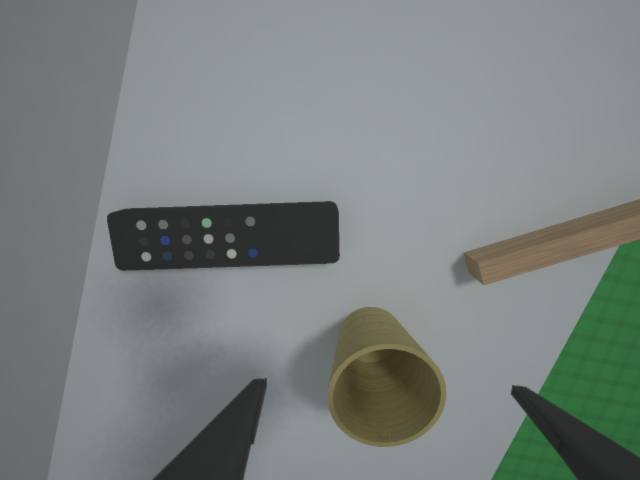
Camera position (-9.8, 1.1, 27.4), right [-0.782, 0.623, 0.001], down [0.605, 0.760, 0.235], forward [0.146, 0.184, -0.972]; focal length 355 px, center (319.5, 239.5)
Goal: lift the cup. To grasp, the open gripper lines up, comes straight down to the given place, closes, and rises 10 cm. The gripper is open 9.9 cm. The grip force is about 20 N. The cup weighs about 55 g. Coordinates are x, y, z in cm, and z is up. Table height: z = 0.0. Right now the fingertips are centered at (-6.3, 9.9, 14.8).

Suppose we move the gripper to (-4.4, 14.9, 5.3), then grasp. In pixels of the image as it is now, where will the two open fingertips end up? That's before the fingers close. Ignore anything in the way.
(311, 360) and (453, 364)

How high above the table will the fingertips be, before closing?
5.3 cm

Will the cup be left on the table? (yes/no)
no
